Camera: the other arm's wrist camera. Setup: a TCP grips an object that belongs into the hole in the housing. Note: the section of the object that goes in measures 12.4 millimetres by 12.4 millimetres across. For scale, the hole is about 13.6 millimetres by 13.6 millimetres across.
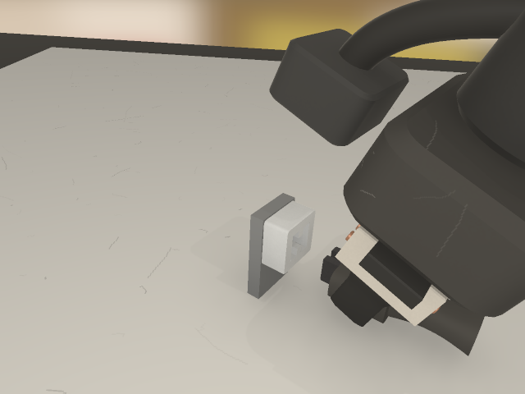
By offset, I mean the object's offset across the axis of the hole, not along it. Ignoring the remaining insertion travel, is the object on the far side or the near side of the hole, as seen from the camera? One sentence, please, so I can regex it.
It is on the far side.
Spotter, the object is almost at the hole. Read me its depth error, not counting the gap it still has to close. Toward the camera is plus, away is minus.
-22 mm
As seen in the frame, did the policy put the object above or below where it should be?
Below
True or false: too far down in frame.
True
